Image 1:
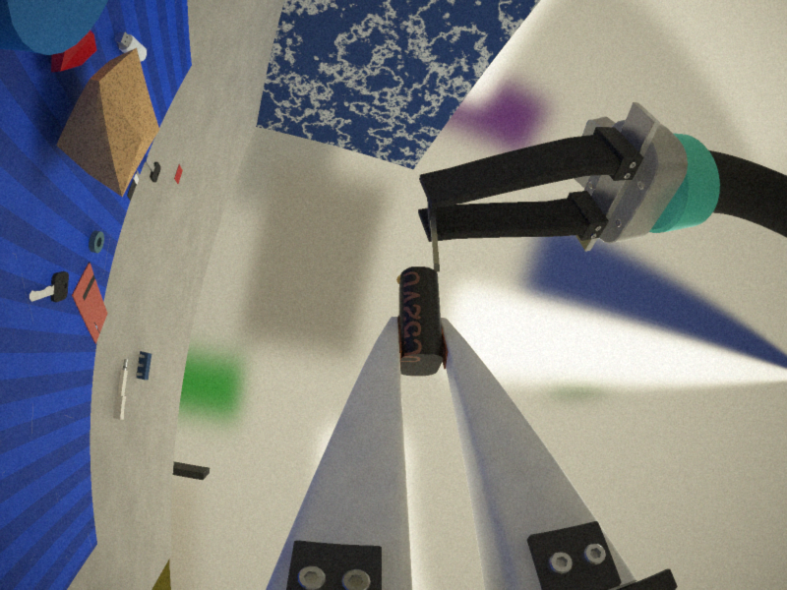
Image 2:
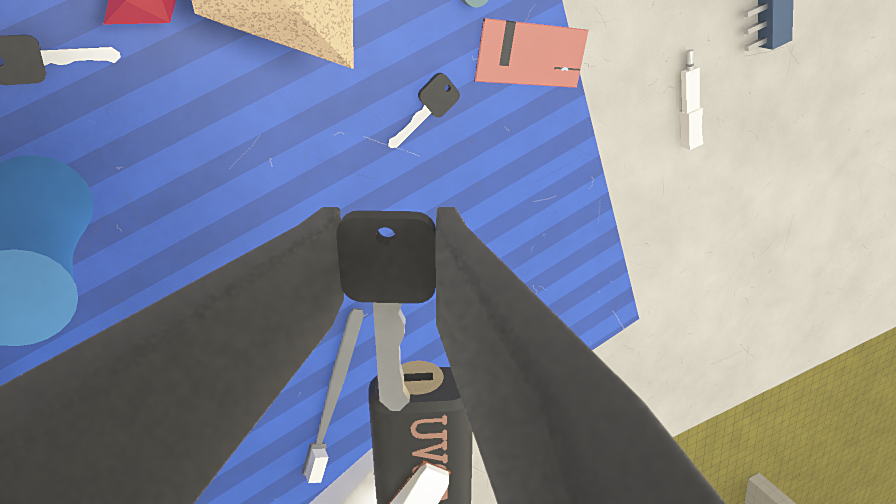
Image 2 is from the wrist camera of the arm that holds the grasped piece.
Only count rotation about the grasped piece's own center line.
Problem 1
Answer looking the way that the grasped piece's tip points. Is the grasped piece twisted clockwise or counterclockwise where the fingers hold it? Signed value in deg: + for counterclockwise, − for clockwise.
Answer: -2.8
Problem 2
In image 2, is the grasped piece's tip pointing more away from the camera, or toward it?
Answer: Away
